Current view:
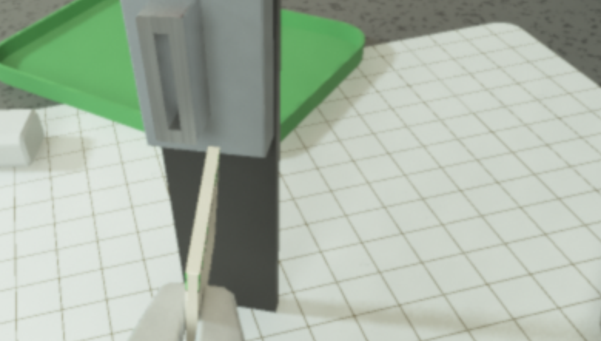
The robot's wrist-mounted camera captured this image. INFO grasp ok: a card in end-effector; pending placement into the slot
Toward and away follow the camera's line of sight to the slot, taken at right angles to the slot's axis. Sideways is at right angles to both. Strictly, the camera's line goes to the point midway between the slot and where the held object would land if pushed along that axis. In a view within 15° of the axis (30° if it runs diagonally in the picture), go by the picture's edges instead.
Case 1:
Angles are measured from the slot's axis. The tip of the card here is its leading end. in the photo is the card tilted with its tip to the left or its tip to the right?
left
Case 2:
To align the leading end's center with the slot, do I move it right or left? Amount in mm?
left, 19.7 mm
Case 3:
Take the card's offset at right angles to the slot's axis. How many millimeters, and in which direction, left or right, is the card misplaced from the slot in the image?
19.7 mm, right
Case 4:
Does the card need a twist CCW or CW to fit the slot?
It needs a 7° twist CCW.
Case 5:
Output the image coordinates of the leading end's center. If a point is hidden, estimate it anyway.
(211, 195)
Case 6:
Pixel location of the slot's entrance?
(168, 85)
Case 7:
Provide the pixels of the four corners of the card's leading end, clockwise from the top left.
(208, 145), (219, 146), (214, 238), (204, 237)
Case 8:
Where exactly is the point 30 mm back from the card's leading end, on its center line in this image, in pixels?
(193, 311)
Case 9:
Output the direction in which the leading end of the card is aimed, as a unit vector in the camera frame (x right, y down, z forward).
[0.10, -0.76, 0.64]
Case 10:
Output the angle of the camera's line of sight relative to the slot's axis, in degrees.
36°
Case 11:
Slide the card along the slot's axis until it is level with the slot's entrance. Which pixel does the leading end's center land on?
(253, 99)
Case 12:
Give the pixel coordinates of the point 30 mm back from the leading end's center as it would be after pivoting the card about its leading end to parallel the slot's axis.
(164, 305)
